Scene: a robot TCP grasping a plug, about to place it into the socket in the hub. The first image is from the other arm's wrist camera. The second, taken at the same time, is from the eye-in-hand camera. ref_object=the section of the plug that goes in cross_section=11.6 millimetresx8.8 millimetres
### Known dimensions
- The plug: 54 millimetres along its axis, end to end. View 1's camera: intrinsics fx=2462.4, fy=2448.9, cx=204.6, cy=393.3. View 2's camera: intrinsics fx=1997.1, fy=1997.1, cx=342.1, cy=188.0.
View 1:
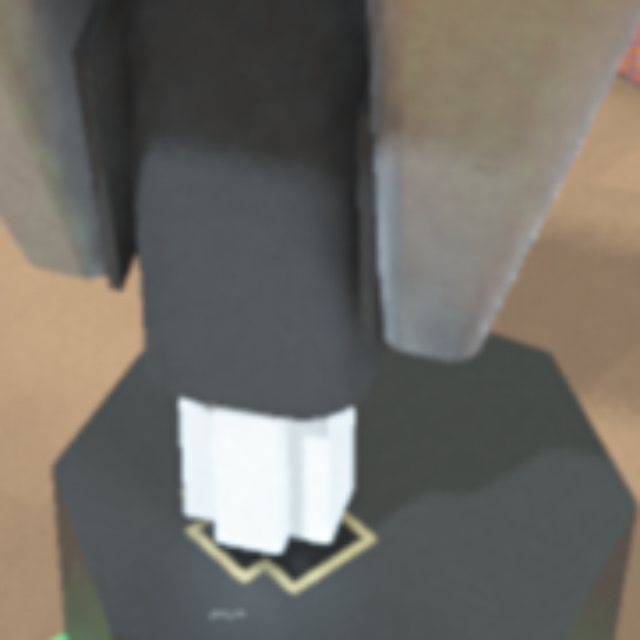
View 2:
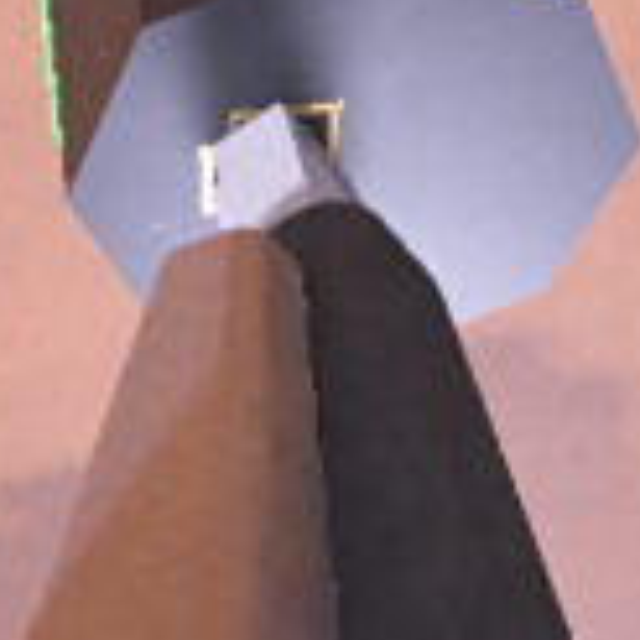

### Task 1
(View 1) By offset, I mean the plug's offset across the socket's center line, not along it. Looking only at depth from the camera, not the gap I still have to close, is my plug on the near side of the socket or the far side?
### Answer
It's on the far side.
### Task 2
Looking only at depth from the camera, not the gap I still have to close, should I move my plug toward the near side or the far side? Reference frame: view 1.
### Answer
Toward the near side.
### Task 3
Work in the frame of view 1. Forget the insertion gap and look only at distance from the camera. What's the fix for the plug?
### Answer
Move it toward the camera.
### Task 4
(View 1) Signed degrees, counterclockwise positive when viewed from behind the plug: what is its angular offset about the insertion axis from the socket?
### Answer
+33
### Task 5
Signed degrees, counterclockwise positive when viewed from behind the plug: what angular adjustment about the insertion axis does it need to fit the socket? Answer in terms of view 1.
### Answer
-33
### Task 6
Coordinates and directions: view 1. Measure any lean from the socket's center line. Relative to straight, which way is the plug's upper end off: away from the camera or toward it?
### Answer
Its upper end is off away from the camera.
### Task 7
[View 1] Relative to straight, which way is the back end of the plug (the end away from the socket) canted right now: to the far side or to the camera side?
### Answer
Far side
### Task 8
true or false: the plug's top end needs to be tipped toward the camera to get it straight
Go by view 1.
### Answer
true
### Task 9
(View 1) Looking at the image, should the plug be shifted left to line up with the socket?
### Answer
No
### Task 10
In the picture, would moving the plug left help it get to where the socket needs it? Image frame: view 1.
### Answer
No
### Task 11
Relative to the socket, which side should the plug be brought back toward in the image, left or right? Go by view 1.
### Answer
Right
